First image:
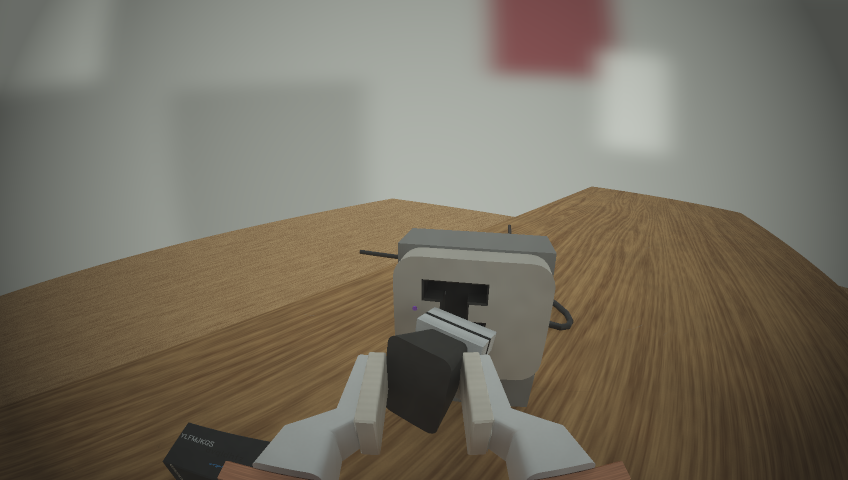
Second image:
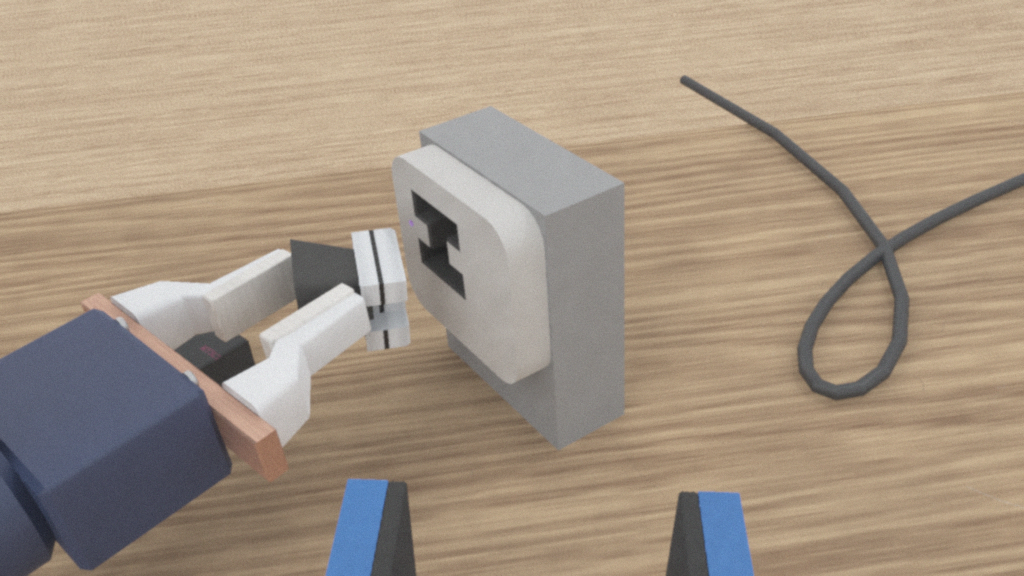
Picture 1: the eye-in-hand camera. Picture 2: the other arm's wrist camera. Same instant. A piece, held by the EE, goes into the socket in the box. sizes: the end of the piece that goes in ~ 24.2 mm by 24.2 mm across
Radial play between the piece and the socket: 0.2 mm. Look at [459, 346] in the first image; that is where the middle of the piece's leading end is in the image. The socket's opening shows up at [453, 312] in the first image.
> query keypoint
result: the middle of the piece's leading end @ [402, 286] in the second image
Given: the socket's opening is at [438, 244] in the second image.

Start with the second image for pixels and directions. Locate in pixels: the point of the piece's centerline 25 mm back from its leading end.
[314, 297]
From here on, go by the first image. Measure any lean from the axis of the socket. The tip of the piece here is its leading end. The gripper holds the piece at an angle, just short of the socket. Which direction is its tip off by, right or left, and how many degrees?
Right, 22 degrees
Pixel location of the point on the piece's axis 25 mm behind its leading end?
[421, 380]
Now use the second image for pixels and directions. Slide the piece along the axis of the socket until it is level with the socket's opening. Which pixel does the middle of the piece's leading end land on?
[448, 266]
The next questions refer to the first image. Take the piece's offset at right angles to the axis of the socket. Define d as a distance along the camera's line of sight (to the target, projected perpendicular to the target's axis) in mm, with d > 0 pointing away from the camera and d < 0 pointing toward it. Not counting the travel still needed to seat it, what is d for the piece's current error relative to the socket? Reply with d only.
5.0
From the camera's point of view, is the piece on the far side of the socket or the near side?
The far side
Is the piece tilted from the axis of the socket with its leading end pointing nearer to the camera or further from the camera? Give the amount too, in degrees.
Further, 1°
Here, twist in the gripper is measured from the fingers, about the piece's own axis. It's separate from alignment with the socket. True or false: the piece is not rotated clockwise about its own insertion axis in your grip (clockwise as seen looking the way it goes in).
False
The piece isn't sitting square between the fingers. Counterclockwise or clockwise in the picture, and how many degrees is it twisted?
Clockwise, 9°
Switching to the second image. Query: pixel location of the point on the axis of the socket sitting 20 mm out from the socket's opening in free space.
[378, 269]
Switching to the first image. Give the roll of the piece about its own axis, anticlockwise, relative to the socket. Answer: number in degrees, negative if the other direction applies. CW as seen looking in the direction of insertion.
-7
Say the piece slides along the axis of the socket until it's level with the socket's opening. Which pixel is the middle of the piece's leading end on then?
[464, 325]
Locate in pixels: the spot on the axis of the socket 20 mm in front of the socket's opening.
[446, 339]
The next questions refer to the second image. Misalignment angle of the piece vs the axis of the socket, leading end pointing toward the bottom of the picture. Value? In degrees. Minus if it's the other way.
15
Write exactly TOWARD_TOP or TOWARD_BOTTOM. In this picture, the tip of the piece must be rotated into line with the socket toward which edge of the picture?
TOWARD_TOP
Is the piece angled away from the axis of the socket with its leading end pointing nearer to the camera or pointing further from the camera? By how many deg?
Nearer, 15°
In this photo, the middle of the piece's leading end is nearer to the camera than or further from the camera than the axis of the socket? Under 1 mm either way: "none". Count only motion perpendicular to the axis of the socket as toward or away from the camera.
none
